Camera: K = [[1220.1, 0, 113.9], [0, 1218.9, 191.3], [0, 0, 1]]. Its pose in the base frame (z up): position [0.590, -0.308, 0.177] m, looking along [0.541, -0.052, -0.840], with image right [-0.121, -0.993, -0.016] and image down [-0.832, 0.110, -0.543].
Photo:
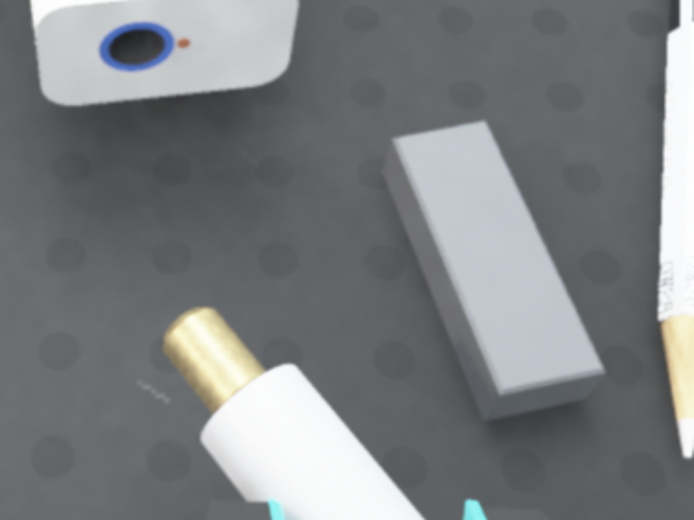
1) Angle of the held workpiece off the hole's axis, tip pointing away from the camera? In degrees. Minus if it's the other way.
-4
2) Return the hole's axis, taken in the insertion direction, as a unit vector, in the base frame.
[1.00, 0.00, 0.00]
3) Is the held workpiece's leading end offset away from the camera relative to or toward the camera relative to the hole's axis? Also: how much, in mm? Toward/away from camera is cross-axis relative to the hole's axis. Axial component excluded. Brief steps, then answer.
Tip at [183, 323], hole at [136, 47]
Gap along the axis ≈ 48.0 mm
Pushed straight in, it lands at [136, 46]
Its miss has a component of 0.2 px toward the camera
Scale that way ≈ 4.12 px/mm
Offset = 0.2 / 4.12 = 0.0 mm
Answer: 0.0 mm
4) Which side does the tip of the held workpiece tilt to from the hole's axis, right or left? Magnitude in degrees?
Left, 27 degrees
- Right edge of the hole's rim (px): [165, 42]
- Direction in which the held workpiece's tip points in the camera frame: [-0.57, -0.69, 0.44]
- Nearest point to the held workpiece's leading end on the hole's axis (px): [183, 323]
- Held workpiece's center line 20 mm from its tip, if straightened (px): [208, 466]
